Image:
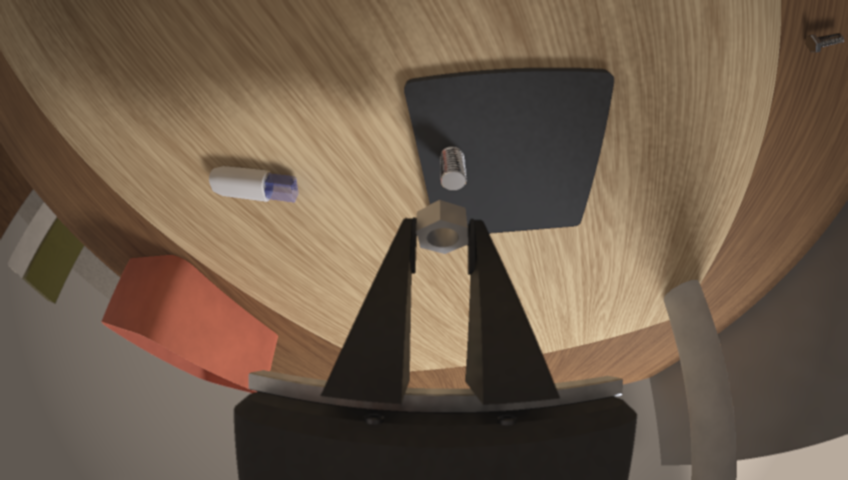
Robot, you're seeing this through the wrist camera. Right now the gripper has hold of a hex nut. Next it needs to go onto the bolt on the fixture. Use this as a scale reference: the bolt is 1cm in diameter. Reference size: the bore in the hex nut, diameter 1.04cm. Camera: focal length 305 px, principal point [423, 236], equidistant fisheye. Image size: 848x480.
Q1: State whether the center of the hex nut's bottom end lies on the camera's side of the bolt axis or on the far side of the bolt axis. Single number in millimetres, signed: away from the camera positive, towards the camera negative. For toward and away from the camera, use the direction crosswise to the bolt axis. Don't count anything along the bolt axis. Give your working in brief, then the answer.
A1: Leading end at [442, 218], bolt at [453, 181]
Gap along the axis ≈ 18.2 mm
Pushed straight on, it lands at [441, 182]
Its miss has a component of 1.1 px away from the camera
Scale that way ≈ 1.99 px/mm
Offset = 1.1 / 1.99 = 0.6 mm
Final answer: 0.6

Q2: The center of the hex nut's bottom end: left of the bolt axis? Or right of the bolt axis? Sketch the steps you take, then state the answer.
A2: Leading end at [442, 218], bolt at [453, 181]
Gap along the axis ≈ 18.2 mm
Pushed straight on, it lands at [441, 182]
Its miss has a component of 11.7 px left
Scale that way ≈ 2.64 px/mm
Offset = 11.7 / 2.64 = 4.4 mm
Final answer: Left

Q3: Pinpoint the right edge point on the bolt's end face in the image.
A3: [466, 181]

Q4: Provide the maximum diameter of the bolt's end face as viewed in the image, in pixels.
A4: 25 px

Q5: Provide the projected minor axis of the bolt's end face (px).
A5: 19 px

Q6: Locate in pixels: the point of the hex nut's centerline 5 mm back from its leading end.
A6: [442, 229]

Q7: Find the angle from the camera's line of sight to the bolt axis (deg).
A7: 41 degrees

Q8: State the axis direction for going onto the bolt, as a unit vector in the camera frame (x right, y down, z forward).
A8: [0.03, -0.78, 0.63]

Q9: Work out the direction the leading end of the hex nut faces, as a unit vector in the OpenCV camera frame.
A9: [0.02, -0.80, 0.60]

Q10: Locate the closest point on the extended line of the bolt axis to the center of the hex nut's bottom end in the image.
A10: [455, 216]

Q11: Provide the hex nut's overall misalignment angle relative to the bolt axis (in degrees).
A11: 2 degrees
